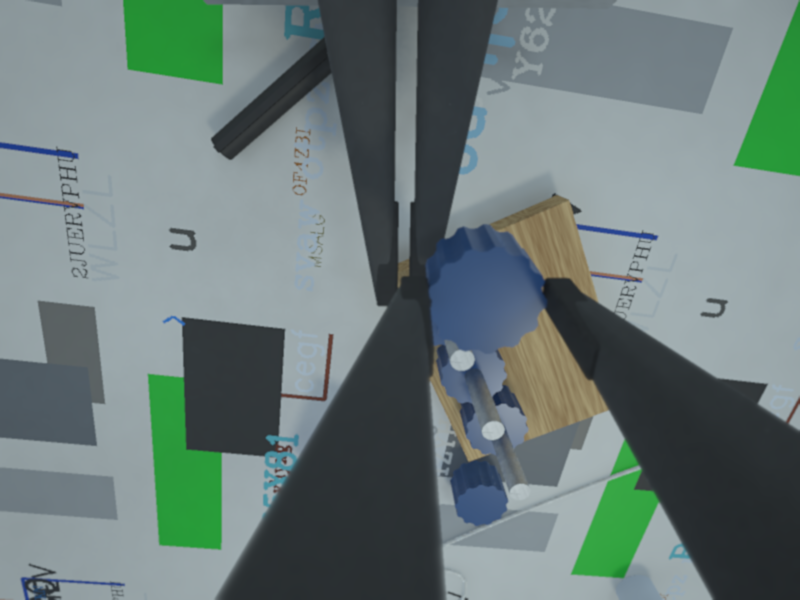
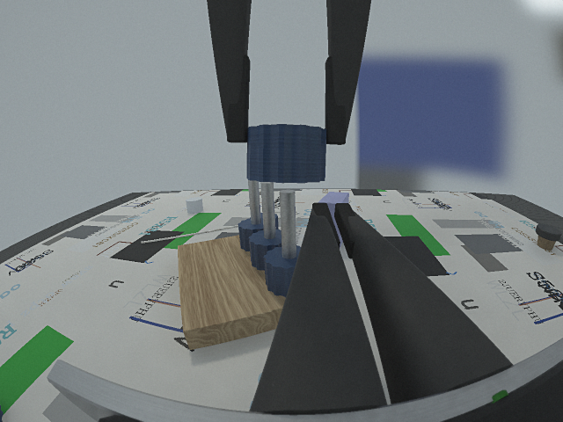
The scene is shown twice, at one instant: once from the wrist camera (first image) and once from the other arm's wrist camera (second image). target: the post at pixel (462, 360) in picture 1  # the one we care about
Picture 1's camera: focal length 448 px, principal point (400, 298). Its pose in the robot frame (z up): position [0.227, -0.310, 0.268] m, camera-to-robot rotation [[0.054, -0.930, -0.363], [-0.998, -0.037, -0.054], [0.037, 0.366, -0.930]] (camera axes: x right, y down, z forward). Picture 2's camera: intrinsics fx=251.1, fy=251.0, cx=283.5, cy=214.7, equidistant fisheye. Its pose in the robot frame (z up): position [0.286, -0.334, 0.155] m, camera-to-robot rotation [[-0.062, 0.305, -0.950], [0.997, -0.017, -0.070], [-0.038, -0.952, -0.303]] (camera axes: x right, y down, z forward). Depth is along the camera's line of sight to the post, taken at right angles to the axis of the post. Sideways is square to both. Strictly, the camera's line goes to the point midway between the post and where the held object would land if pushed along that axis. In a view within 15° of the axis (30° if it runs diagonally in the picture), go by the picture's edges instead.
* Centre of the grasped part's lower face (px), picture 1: (476, 274)
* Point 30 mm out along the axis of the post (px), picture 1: (478, 409)
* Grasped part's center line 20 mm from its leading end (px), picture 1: (486, 302)
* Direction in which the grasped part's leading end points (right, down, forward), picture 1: [0.02, -0.43, 0.90]
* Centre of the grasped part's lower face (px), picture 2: (285, 178)
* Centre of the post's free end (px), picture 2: (287, 191)
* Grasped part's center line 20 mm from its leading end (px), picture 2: (286, 129)
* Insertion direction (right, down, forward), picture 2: [0.04, 0.95, 0.30]
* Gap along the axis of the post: 13.2 mm
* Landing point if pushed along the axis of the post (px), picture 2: (287, 210)
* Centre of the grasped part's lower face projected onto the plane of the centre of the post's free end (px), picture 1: (468, 261)
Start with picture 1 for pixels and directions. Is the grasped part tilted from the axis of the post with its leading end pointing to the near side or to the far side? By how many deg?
Near side, 2°
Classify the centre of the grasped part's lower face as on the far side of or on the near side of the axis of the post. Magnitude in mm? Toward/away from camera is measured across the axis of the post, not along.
Near side, 33.9 mm
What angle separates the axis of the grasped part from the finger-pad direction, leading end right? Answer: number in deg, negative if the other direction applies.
0
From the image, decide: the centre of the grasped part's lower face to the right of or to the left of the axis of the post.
Right
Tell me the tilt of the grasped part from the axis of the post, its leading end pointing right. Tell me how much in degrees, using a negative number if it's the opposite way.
+5
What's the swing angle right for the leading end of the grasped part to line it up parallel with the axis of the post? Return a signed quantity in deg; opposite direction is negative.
-5
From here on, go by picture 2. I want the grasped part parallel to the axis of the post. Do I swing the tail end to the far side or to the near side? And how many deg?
Near side, 4°
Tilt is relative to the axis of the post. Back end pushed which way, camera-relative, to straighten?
Toward the camera.
